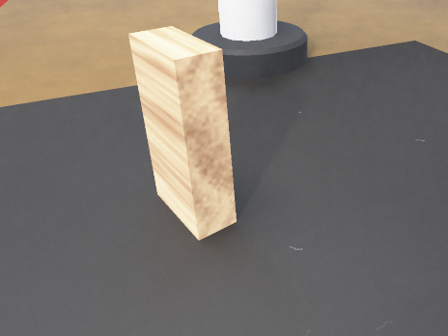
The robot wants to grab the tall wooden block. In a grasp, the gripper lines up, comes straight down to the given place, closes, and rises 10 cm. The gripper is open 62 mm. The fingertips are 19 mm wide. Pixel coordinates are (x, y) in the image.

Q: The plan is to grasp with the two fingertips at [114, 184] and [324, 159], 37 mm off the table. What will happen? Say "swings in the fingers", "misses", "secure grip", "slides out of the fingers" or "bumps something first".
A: misses
